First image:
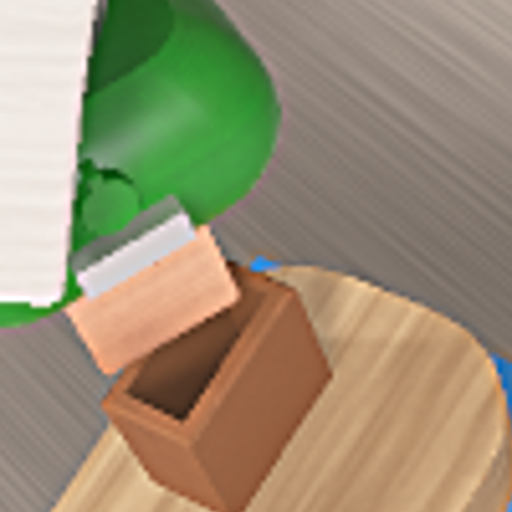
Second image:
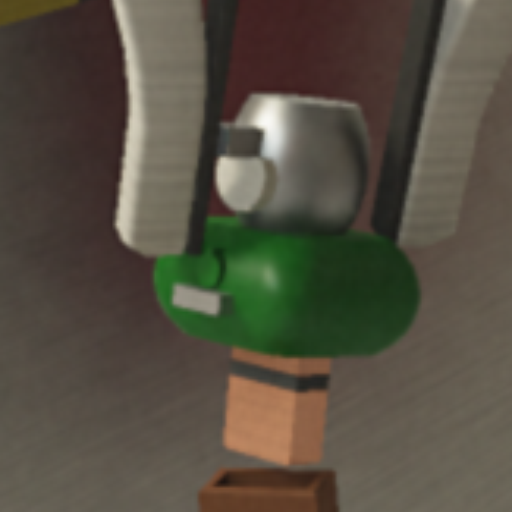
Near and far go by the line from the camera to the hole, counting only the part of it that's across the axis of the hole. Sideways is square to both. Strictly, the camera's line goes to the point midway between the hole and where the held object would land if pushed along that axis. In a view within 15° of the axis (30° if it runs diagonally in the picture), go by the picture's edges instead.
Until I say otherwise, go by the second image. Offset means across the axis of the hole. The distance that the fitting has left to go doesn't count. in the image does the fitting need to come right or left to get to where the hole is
left
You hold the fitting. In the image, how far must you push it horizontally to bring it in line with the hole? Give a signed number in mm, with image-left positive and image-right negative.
+0.9 mm
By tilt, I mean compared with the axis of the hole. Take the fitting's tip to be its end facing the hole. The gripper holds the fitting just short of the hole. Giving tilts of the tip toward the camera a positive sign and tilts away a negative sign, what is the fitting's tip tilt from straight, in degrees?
+8°
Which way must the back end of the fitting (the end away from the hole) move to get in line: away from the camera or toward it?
Toward it
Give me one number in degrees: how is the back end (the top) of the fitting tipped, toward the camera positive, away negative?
-8°
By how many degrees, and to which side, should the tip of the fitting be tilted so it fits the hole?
10° to the right
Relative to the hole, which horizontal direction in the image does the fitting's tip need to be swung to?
Right
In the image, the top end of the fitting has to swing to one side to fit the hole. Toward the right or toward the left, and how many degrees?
Toward the left, 10°
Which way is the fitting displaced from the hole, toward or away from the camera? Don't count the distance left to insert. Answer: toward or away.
away
